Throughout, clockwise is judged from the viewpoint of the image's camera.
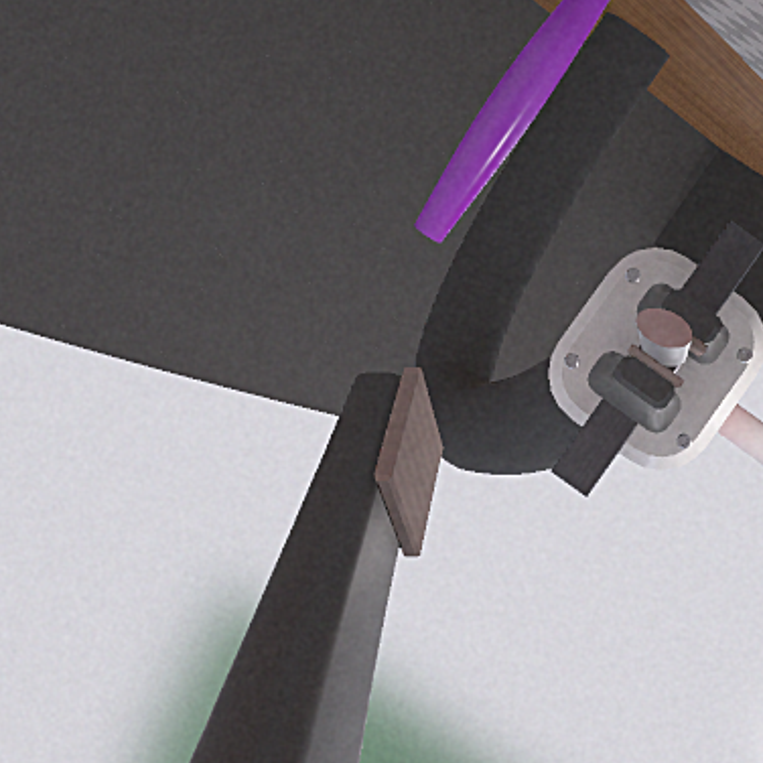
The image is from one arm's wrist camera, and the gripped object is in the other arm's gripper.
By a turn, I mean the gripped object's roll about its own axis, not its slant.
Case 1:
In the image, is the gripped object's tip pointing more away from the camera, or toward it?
Toward
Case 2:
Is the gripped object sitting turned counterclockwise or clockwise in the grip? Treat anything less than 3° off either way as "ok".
Counterclockwise
